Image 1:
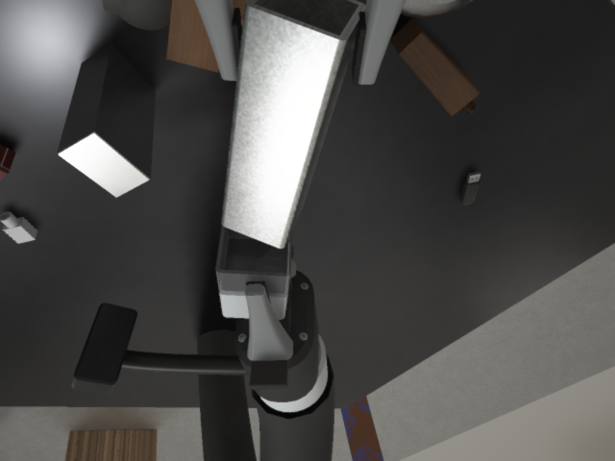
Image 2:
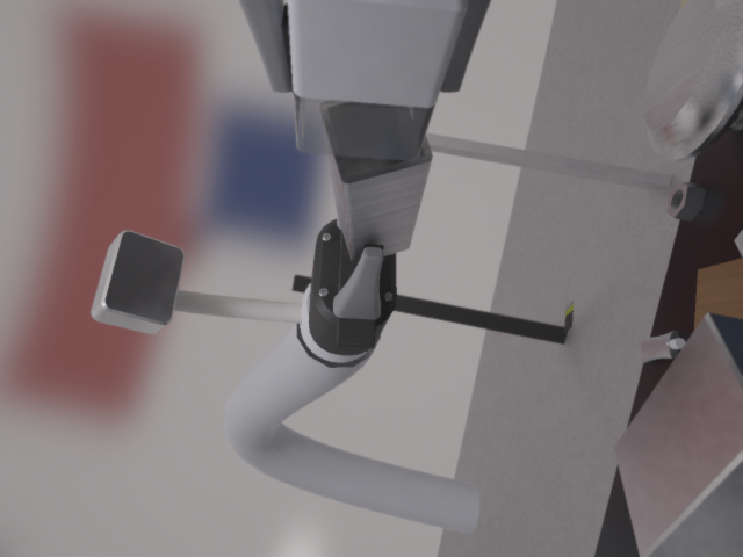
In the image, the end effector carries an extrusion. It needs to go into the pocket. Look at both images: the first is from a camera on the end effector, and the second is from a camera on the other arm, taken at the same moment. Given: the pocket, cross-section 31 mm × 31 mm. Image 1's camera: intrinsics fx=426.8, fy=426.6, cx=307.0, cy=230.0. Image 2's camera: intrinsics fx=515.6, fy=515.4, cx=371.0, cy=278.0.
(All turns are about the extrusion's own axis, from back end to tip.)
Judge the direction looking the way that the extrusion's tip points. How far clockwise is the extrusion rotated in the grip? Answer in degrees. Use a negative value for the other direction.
+17.1
